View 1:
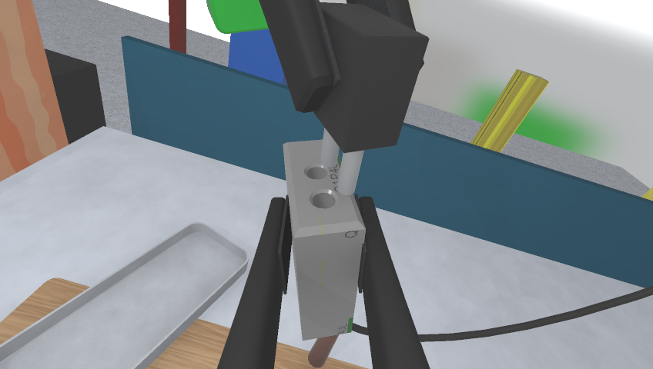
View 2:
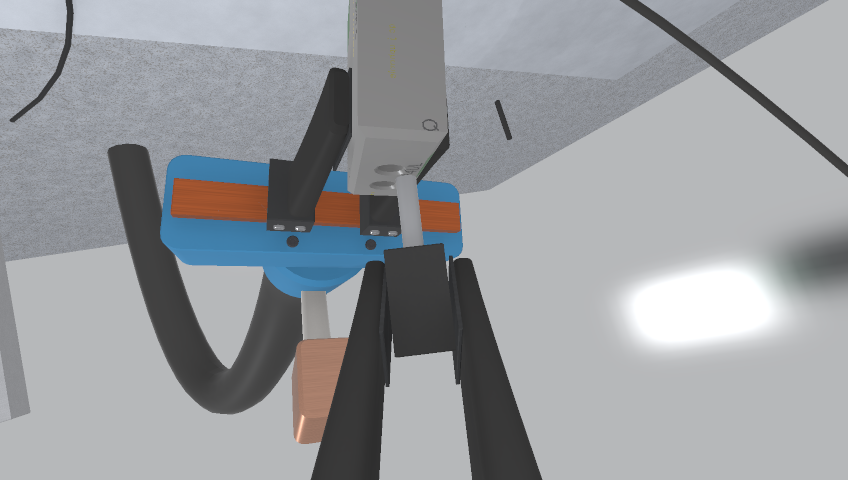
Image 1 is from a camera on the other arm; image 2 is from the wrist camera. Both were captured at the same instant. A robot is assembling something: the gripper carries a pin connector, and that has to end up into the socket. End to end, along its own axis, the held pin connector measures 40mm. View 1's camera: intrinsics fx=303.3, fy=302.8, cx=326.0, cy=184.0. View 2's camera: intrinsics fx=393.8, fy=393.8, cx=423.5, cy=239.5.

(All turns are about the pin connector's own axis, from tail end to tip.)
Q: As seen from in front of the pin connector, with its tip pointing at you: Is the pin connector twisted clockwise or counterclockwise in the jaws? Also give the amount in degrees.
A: 0°
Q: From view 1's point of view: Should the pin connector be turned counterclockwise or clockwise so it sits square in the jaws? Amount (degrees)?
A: 0°
